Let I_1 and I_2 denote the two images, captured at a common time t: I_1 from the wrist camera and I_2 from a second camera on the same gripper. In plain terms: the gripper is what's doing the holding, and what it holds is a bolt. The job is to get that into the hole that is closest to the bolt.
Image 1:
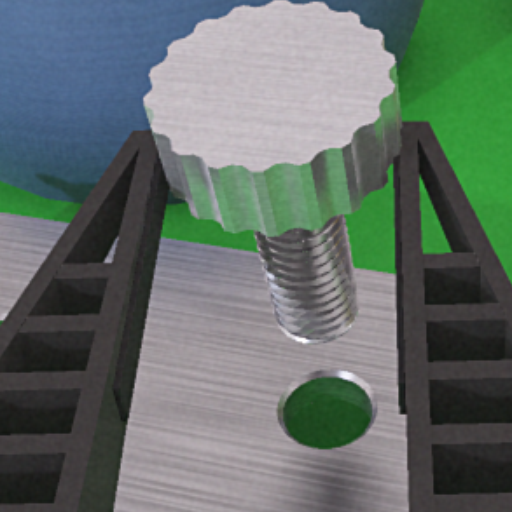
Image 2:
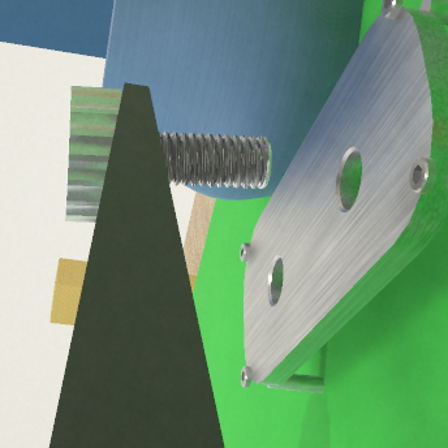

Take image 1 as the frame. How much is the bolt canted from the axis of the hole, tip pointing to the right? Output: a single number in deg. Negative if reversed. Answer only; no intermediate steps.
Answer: 3
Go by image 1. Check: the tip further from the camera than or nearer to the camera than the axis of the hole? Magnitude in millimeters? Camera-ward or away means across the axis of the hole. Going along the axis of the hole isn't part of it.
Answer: Further, 1.6 mm
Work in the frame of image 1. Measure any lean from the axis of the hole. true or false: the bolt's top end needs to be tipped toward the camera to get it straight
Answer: false
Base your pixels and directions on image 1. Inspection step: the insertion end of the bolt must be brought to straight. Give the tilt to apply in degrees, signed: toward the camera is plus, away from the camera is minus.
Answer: 5°
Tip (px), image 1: (317, 311)
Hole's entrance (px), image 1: (327, 408)
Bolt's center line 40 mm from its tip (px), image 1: (273, 100)
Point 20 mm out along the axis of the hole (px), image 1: (317, 316)
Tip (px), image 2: (264, 163)
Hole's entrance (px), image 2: (348, 179)
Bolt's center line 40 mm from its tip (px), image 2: (82, 154)
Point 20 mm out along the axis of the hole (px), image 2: (261, 166)
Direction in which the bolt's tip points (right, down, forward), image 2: [0.99, 0.04, 0.15]
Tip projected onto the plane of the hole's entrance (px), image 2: (346, 175)
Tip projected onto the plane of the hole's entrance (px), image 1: (326, 399)
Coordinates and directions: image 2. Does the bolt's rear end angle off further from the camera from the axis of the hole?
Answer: No
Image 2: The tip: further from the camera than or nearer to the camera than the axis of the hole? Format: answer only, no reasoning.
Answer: Further
